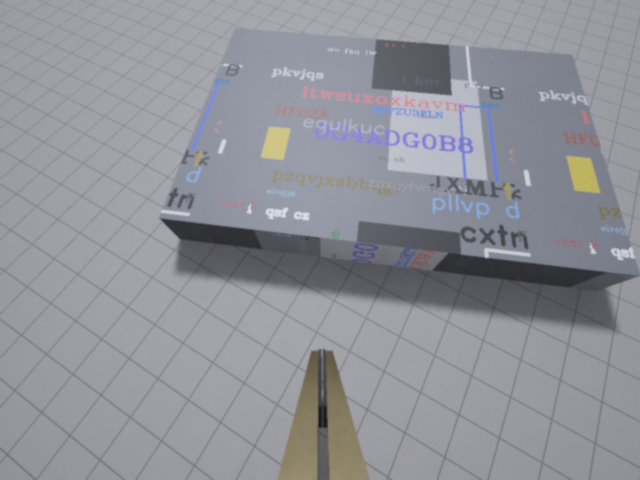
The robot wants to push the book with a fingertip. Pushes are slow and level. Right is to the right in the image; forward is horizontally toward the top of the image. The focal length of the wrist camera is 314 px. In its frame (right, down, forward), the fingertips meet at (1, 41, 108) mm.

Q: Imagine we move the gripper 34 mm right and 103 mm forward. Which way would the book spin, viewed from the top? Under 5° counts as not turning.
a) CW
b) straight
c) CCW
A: b

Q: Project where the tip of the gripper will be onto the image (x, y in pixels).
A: (391, 131)

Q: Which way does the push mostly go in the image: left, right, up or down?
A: up

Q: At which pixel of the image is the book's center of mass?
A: (389, 140)

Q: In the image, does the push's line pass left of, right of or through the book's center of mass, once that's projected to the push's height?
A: Through it

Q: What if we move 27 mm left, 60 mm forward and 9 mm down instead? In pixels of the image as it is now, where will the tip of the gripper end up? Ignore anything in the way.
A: (263, 218)
